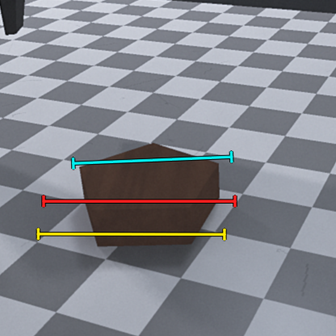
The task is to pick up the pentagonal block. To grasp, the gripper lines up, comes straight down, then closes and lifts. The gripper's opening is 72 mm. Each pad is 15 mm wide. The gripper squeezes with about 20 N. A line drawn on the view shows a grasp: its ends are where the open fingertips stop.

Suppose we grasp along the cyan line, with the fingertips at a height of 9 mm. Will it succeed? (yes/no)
no
